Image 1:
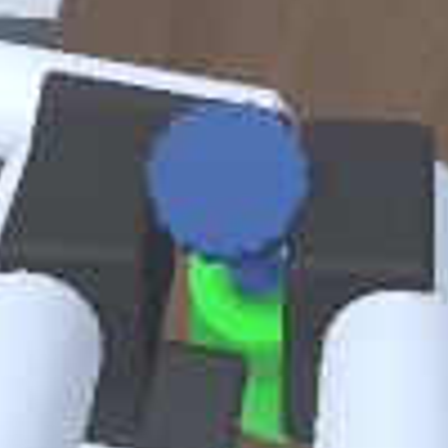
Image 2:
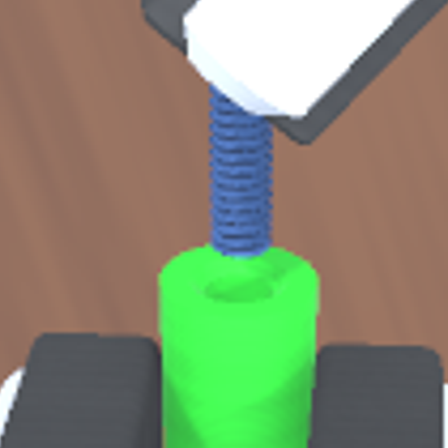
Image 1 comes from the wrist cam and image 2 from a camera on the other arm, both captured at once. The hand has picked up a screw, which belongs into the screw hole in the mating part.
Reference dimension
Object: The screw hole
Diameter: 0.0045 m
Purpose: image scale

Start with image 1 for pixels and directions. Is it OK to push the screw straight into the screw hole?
Yes. It's lined up and straight, so push it straight in.
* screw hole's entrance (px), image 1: (260, 273)
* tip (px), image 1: (257, 268)
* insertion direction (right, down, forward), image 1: [-0.06, 0.22, 0.97]
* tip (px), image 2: (241, 245)
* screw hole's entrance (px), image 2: (238, 279)
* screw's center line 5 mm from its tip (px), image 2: (241, 174)
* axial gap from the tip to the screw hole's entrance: 2.5 mm
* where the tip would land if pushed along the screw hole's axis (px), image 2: (241, 279)
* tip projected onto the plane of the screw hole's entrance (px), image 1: (259, 275)
